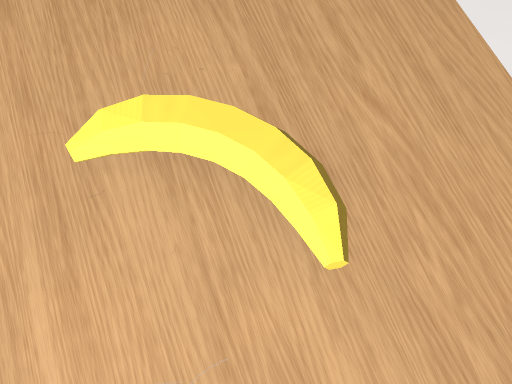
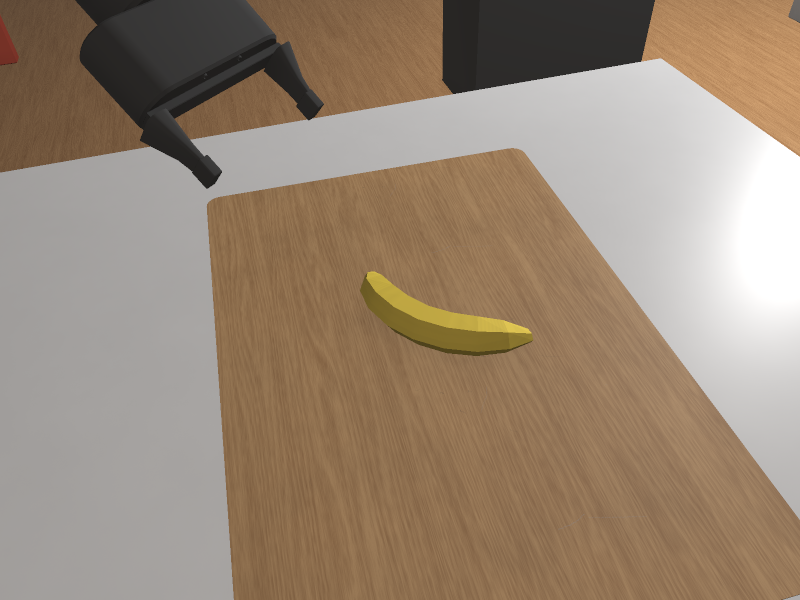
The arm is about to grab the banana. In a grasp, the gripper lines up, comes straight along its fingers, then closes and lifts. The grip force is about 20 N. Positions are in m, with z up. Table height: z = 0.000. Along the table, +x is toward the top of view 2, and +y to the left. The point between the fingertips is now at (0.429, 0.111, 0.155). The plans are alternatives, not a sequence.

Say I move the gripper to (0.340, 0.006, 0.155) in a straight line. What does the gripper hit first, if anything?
Nothing

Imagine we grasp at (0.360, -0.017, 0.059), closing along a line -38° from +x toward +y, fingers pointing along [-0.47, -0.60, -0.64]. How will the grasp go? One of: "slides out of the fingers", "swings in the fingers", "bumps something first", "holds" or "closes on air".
closes on air
